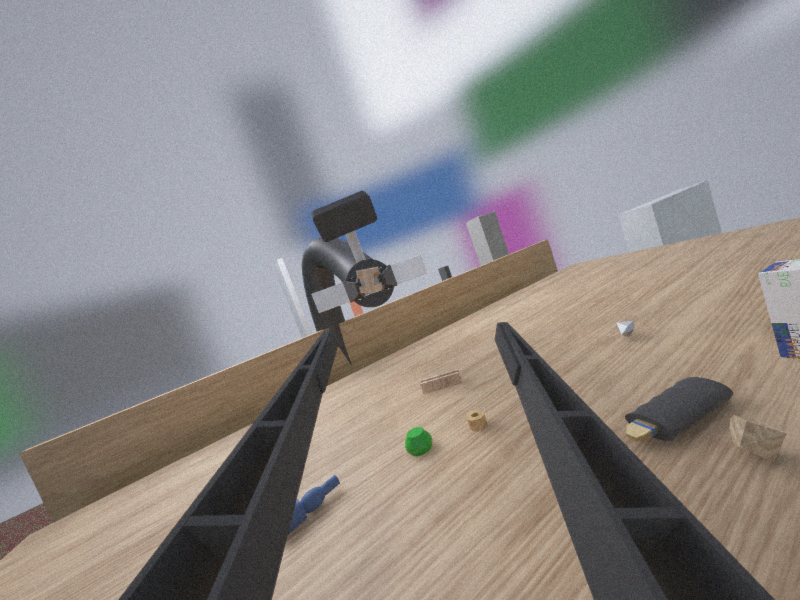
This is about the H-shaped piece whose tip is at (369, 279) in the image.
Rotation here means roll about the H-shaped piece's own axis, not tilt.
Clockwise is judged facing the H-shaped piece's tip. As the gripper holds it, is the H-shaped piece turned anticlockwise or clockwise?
Clockwise

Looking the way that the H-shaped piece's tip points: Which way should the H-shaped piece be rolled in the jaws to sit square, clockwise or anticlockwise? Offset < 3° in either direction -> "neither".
Clockwise

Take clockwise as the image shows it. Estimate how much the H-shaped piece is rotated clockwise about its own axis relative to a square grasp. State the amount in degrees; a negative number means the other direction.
9
